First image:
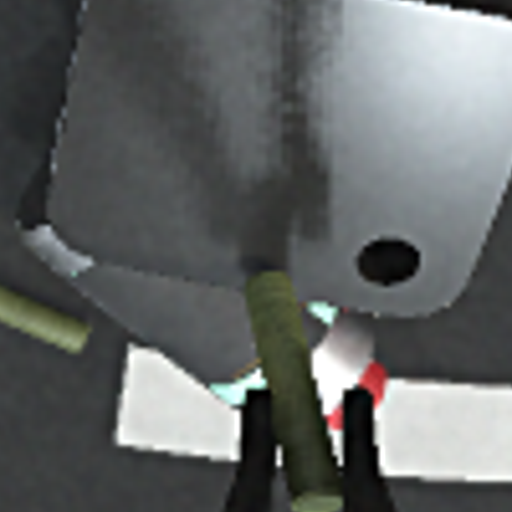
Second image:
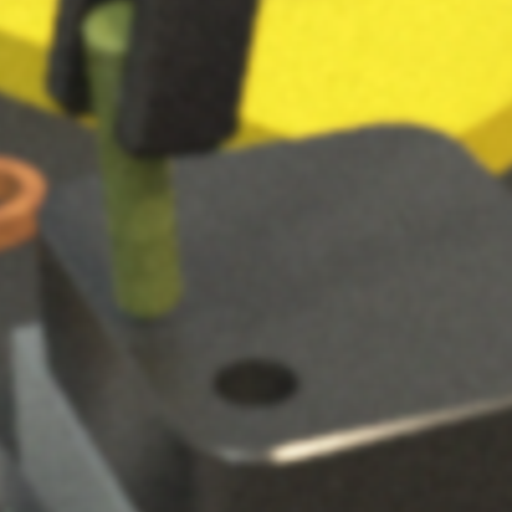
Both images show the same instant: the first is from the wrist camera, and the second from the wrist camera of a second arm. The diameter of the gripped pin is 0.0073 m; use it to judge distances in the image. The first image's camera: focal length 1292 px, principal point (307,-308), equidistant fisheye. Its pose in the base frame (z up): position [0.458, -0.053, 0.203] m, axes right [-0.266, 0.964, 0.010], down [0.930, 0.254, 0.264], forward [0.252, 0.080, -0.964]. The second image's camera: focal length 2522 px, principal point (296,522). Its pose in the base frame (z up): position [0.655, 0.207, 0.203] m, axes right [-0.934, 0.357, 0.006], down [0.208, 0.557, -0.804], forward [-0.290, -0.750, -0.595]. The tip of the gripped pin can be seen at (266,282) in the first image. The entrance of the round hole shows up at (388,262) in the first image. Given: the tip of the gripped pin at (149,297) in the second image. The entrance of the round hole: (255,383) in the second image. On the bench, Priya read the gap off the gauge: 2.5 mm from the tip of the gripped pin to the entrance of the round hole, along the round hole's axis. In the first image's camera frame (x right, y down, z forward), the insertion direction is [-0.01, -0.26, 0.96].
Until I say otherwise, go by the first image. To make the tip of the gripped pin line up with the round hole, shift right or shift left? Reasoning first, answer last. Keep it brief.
Leading end at (266,282), round hole at (388,262)
Gap along the axis ≈ 2.5 mm
Pushed straight in, it lands at (266,272)
Its miss has a component of 121.9 px left
Scale that way ≈ 6.77 px/mm
Offset = 121.9 / 6.77 = 18.0 mm
So: right
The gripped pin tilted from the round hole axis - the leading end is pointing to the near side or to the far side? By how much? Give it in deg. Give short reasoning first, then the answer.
If it were straight, the gripped pin would be seen about 42° from end-on
It's seen about 52° from end-on
Its tail end leans 52 - 42 = 10° to the far side, so its leading end points to the near side
So: near side, 10 degrees
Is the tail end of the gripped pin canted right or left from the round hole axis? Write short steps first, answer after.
Leading end at (266,282)
30 mm back along its center line: (306,449)
If it were straight, that would be at (263,430)
The difference has a component of 41.4 px right
At about 7.72 px/mm, that's 41.4 / 7.72 = 5.4 mm
Its tail end leans asin(5.4 / 30) = 10° that way, so its leading end points left
So: right
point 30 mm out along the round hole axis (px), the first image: (402,406)
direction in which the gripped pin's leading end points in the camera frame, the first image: [-0.19, -0.42, 0.89]
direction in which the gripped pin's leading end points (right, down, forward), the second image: [0.02, 0.63, 0.78]
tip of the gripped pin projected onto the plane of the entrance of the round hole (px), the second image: (149,316)
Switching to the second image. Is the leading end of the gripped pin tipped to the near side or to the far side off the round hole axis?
far side
